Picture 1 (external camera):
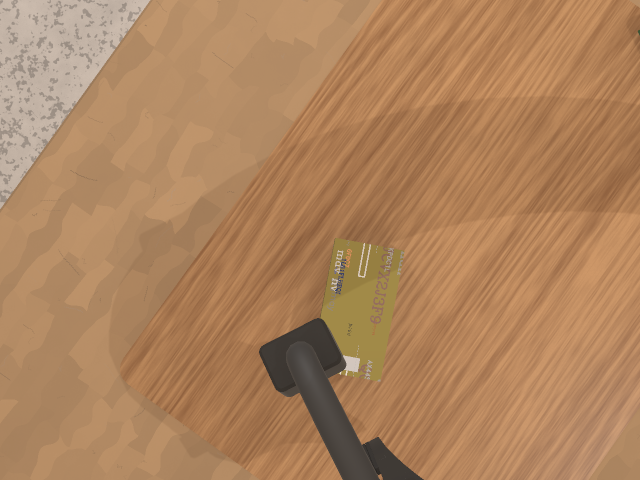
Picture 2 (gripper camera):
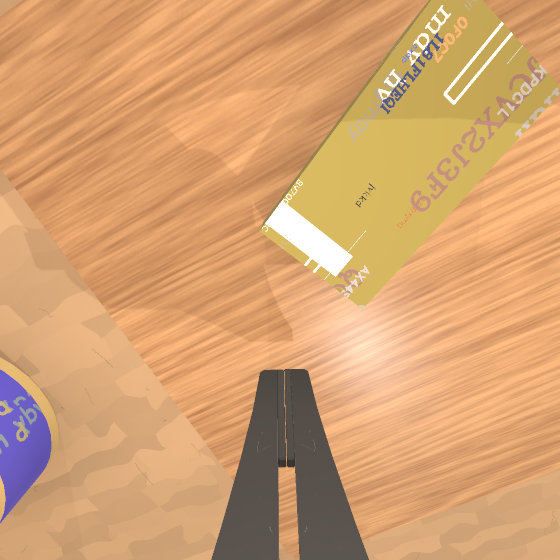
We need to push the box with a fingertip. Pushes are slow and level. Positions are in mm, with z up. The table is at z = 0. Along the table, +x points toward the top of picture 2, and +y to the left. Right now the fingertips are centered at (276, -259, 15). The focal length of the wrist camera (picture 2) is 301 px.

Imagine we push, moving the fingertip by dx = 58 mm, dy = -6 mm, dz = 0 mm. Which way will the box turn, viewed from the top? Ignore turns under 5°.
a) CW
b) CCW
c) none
a

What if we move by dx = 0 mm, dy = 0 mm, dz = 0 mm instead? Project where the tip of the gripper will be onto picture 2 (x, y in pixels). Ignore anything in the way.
(284, 372)

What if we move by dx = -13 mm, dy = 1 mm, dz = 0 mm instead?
(281, 401)

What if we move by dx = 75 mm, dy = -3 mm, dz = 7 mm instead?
(295, 173)

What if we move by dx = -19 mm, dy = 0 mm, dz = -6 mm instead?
(283, 402)

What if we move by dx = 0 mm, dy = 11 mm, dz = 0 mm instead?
(255, 373)
